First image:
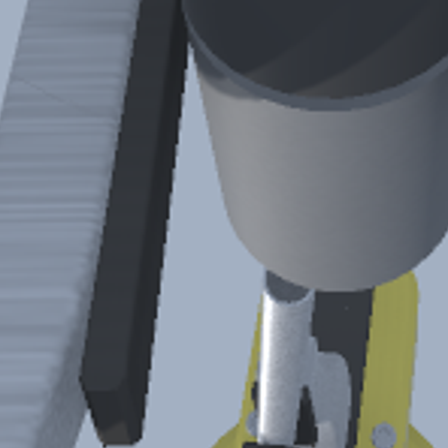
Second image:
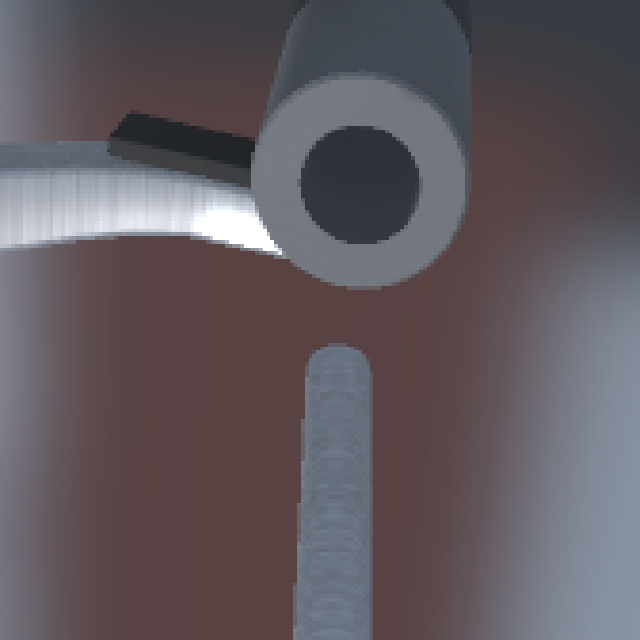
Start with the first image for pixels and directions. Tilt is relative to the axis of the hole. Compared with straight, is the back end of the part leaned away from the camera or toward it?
Away from the camera
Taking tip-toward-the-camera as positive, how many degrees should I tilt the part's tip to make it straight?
-4 degrees
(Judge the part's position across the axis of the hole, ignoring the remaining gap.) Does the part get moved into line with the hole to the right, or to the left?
right
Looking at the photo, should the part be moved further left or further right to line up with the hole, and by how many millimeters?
Further right, 6 mm
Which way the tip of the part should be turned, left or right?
It should be turned to the left.
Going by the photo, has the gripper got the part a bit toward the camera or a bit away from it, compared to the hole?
A bit away from the camera, 1 mm.
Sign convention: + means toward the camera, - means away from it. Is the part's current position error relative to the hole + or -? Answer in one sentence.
The error is -.
